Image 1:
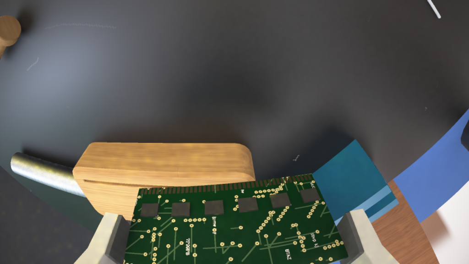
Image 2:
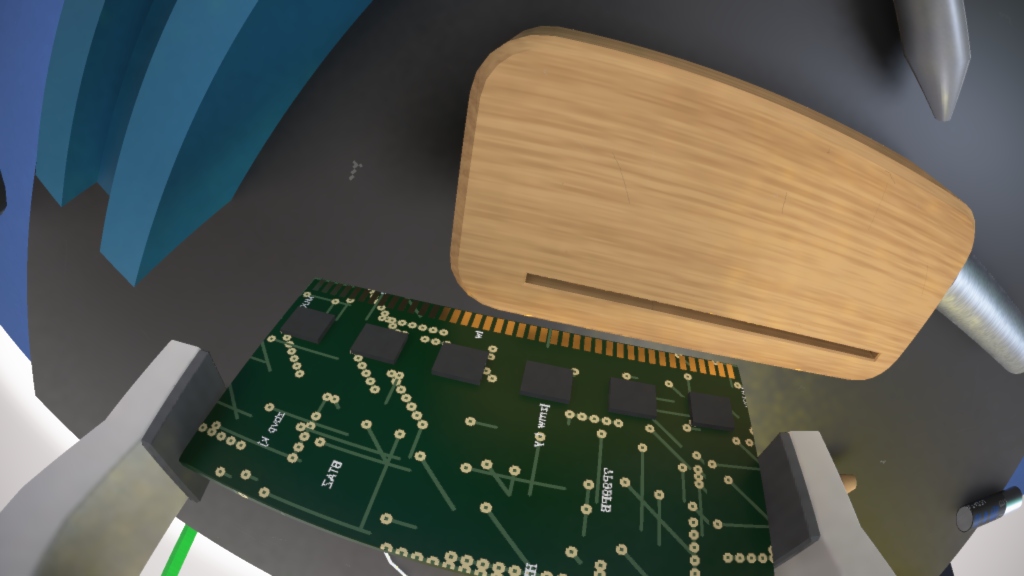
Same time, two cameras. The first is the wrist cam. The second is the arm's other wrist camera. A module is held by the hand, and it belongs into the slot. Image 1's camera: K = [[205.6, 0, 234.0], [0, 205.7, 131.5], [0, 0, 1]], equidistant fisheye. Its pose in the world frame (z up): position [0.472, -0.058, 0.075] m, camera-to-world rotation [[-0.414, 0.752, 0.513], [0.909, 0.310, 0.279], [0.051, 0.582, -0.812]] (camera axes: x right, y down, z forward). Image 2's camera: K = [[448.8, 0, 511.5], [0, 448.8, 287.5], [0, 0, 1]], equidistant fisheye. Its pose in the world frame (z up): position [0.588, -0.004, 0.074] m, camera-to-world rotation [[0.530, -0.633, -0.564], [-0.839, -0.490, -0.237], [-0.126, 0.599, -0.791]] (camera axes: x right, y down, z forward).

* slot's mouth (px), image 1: (147, 186)
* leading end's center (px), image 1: (226, 184)
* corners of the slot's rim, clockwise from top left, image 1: (85, 180), (225, 187), (225, 189), (86, 182)
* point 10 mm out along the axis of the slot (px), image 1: (142, 202)
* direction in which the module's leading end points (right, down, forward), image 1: [-0.11, -0.58, 0.81]
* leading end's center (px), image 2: (522, 325)
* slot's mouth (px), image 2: (737, 325)
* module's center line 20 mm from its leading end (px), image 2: (500, 411)
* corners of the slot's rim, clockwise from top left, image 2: (535, 276), (875, 353), (870, 359), (533, 285)
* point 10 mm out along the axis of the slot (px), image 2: (750, 362)
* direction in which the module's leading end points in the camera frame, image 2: [0.18, -0.59, 0.79]
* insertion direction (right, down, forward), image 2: [0.13, -0.60, 0.79]
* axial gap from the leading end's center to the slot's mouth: 0.36 cm
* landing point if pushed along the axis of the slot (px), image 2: (524, 312)
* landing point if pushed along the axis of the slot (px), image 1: (226, 178)

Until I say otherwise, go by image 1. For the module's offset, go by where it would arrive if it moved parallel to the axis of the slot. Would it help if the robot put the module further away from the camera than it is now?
Yes

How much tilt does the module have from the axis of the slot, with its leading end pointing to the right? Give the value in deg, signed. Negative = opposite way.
-3

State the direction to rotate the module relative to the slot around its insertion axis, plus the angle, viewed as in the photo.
clockwise, 3°

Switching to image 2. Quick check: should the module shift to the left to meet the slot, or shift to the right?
It should shift to the right.

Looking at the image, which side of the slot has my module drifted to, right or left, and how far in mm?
Left, 40.4 mm
